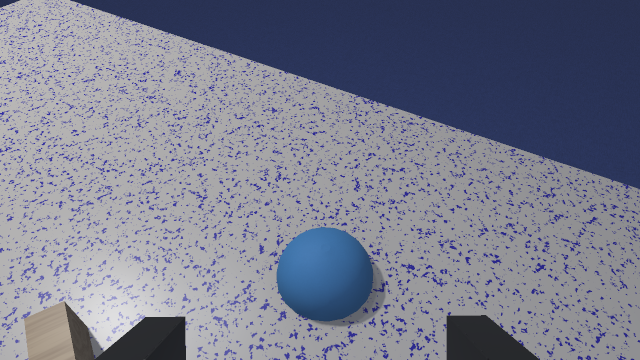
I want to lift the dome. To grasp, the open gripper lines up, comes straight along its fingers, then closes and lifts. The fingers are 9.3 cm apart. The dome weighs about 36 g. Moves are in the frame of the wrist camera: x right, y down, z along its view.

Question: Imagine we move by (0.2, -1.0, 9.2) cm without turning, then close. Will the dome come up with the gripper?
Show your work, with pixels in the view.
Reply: Open fingertips: (241, 265) and (401, 264)
Their height above the table: 2.6 cm
Way in: clear.
The fingers overlap it by 0.6 cm from their tips.
They meet a corner or a slope.
That's too steep for friction to hold.
Answer: No
